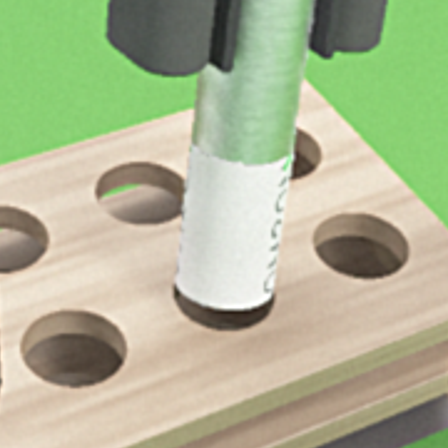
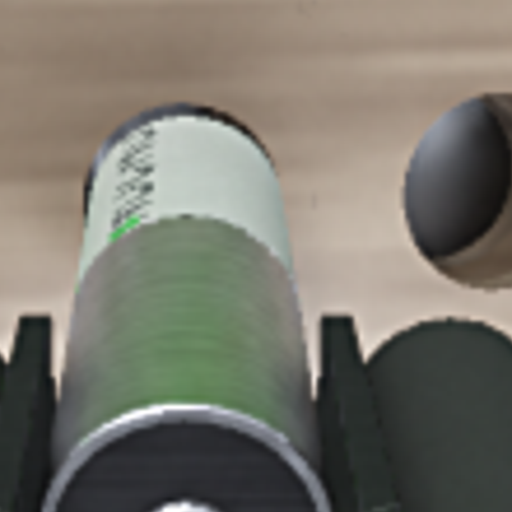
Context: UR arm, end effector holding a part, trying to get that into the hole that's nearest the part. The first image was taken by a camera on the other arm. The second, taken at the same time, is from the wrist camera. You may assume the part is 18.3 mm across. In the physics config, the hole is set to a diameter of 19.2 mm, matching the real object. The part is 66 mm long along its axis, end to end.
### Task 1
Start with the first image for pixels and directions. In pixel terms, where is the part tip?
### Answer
(223, 284)
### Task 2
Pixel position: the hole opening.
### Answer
(223, 294)
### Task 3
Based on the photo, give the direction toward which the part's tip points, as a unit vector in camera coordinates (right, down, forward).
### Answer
[-0.11, 0.85, 0.51]
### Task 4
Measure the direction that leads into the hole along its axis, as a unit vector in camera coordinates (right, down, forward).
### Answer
[-0.09, 0.70, 0.71]
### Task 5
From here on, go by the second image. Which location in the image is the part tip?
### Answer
(186, 211)
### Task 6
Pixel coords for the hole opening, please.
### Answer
(182, 205)
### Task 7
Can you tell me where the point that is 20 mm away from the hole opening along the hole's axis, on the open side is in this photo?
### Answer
(215, 228)
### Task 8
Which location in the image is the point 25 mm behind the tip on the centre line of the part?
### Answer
(186, 306)
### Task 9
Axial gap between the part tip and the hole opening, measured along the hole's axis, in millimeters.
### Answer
2.2 mm
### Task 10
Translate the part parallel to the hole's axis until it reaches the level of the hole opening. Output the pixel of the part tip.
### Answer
(183, 209)
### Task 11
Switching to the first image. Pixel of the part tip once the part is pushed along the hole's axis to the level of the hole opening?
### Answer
(222, 293)
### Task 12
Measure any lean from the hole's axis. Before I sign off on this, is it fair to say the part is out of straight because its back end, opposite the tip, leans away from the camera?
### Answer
Yes
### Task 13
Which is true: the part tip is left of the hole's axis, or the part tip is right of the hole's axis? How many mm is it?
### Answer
0.2 mm left
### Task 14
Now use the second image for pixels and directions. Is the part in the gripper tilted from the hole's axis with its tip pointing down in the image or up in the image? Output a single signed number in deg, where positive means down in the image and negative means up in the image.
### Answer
-12
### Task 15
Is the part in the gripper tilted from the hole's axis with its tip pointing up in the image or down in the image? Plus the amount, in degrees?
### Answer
12 degrees up
